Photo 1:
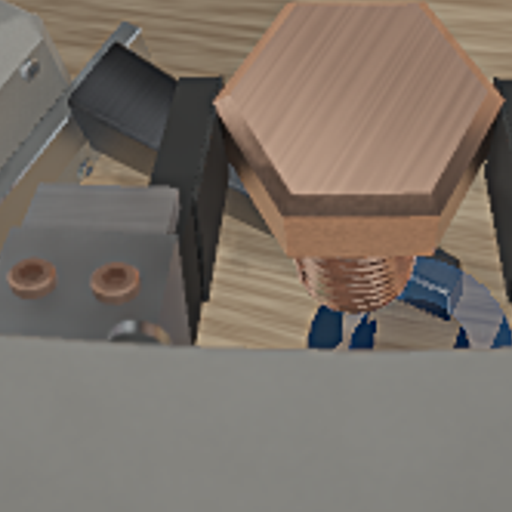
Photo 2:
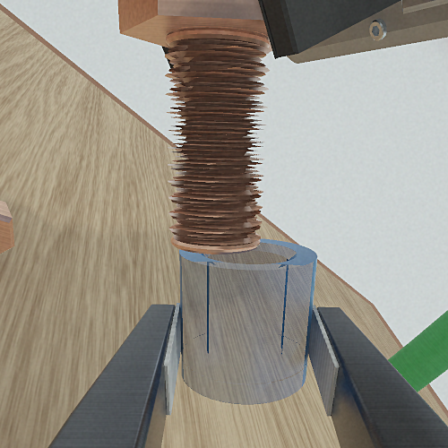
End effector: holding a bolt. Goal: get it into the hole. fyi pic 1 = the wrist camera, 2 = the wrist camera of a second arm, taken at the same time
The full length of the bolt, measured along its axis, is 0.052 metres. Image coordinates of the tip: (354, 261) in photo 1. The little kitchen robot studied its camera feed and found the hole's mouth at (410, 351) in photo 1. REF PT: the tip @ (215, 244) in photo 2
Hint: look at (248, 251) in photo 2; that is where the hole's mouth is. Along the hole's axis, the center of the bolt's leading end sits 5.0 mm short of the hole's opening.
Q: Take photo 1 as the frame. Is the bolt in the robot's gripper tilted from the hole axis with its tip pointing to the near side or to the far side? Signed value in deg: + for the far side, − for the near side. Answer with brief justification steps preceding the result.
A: If it were straight, the bolt would be seen about 23° from end-on
It's seen about 23° from end-on
Its tail end leans 23 - 23 = 0°
Answer: 0
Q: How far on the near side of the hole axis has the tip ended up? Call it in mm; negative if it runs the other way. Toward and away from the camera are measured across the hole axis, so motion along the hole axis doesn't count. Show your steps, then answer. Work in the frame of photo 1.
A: Photo 1: tip at (354, 261), hole at (410, 351)
Photo 2: tip at (215, 244), hole at (248, 251)
Let g be the gap along the axis, d the offset away from photo 1's camera, and s the offset to the right in photo 1
s ≈ -10.8 mm
In photo 1 it looks 12.9 mm out along the axis: 0.31 g + 0.95 d + 0.1 s = 12.9
In photo 2 it looks 1.3 mm out along the axis: 0.97 g - 0.1 d + 0.2 s = 1.3
Solving: g = 4.9 mm, d = 13.1 mm
Answer: -13.1
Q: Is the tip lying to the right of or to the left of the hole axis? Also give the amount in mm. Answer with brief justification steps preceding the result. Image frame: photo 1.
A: Tip at (354, 261), hole at (410, 351)
Gap along the axis ≈ 5.0 mm
Pushed straight in, it lands at (354, 272)
Its miss has a component of 64.6 px left
Scale that way ≈ 5.96 px/mm
Offset = 64.6 / 5.96 = 10.8 mm
Answer: Left, 10.8 mm
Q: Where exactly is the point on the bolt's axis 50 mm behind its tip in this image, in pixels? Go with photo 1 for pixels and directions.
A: (358, 103)
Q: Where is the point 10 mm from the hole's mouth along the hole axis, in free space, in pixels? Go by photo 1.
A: (414, 332)
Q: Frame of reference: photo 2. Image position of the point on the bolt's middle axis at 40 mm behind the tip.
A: (218, 29)
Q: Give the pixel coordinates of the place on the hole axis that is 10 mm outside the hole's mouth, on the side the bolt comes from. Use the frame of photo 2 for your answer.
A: (249, 211)
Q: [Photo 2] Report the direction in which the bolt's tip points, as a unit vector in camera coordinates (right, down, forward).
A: [-0.03, 0.93, 0.37]
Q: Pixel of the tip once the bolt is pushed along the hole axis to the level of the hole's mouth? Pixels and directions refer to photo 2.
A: (215, 266)
